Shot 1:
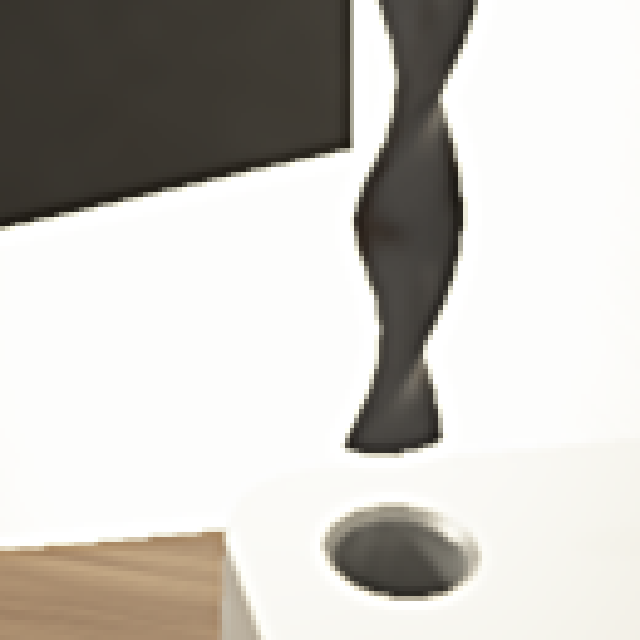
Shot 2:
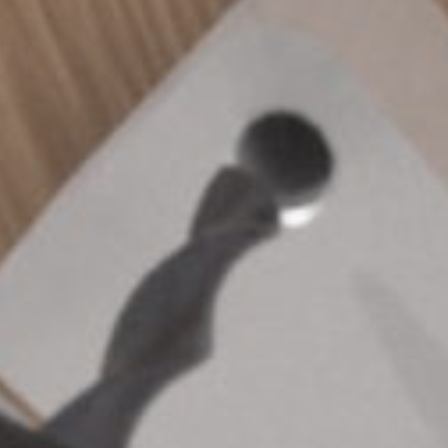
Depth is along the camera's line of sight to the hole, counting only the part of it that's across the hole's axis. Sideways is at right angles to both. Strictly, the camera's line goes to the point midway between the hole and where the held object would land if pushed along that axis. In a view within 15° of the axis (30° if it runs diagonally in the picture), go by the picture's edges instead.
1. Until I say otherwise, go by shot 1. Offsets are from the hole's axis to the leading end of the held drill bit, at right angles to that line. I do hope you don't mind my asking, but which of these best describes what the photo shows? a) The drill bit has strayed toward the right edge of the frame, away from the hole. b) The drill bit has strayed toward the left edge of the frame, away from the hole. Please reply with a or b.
b
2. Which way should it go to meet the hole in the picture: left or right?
Right
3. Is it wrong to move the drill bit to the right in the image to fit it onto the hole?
No
